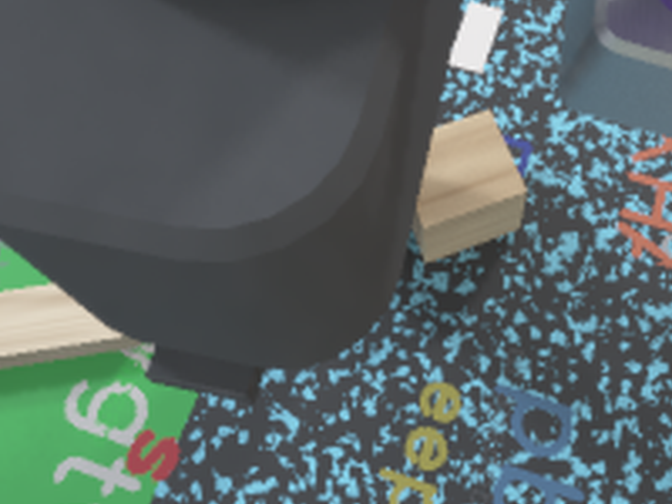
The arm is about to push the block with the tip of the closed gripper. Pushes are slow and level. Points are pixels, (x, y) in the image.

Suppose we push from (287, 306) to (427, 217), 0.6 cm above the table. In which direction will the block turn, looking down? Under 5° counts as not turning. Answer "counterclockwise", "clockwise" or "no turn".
no turn
